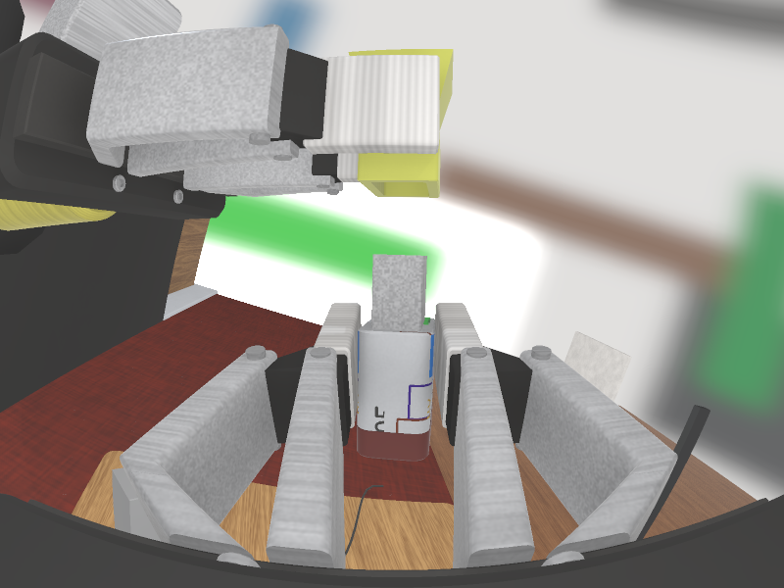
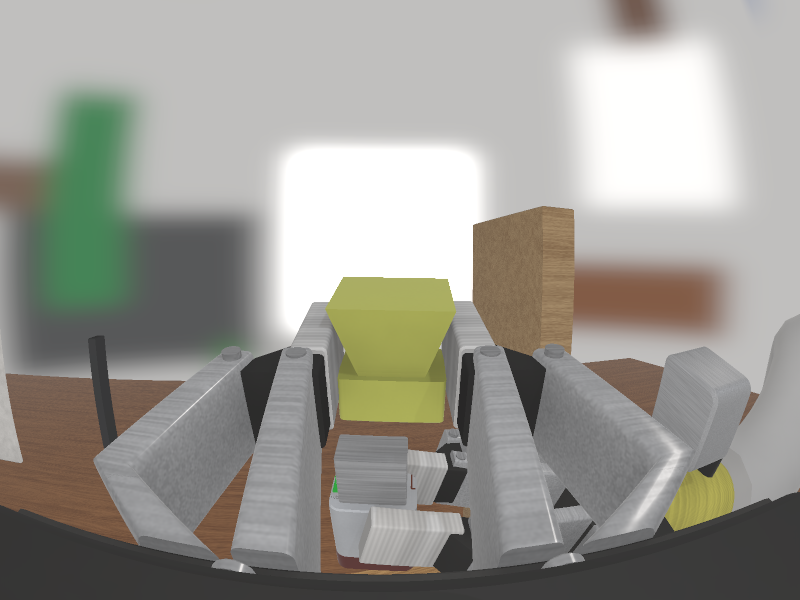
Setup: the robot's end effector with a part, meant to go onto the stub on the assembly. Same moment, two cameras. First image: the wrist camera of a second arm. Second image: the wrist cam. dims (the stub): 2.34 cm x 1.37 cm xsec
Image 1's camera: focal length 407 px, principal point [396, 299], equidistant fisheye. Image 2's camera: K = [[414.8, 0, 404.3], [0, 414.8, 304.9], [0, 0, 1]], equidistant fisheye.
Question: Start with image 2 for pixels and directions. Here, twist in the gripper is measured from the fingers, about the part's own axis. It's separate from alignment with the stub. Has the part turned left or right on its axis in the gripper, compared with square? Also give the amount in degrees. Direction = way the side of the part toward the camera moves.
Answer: left, 3°

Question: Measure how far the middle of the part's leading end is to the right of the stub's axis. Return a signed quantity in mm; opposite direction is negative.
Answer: 7

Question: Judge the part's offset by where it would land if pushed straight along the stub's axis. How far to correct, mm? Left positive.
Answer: 7 mm

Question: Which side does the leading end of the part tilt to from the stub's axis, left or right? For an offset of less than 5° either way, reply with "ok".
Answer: ok
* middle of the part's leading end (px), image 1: [402, 189]
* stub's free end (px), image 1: [402, 255]
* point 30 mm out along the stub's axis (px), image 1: [405, 155]
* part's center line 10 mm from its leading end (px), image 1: [403, 155]
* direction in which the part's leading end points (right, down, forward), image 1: [-0.03, 0.99, 0.11]
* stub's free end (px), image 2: [371, 448]
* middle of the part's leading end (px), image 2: [392, 403]
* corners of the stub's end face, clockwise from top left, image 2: [339, 434], [408, 436], [407, 463], [333, 460]
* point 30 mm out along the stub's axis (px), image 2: [368, 369]
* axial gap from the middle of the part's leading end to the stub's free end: 18 mm
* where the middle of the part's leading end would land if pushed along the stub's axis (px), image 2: [393, 448]
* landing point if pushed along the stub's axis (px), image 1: [401, 255]

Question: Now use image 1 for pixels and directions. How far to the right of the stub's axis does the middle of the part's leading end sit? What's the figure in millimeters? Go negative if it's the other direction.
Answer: 0
